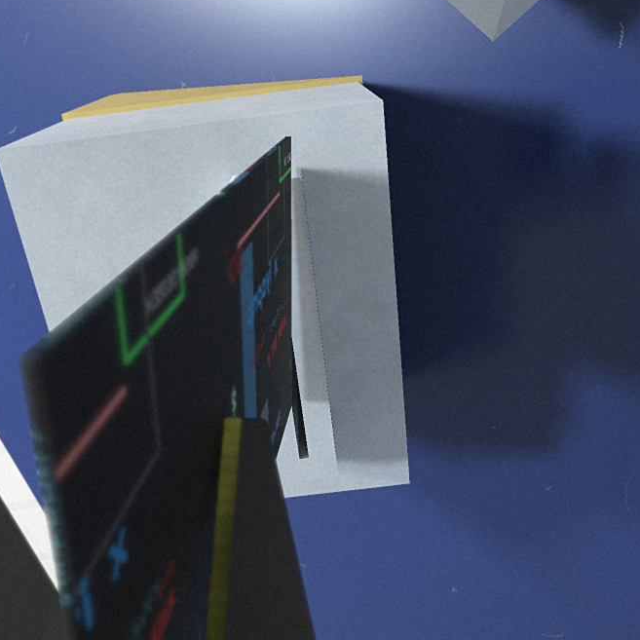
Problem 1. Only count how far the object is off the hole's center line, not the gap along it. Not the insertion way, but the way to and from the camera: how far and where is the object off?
14.3 mm too close to the camera
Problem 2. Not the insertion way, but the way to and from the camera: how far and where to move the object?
14.3 mm farther from the camera
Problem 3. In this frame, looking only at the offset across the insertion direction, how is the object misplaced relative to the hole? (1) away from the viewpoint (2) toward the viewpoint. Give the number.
2
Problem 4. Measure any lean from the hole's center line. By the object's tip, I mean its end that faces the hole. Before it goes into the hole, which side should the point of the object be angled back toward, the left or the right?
It should be angled back toward the left.
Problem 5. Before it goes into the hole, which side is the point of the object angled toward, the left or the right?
It's angled toward the right.
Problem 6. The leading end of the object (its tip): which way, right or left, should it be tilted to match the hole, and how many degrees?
Left, 9°
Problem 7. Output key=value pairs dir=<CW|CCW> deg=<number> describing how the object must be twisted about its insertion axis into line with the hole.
dir=CCW deg=7
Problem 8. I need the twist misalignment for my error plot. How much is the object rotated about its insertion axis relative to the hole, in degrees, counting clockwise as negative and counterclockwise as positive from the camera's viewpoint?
-7°
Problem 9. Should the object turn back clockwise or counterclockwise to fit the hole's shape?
counterclockwise
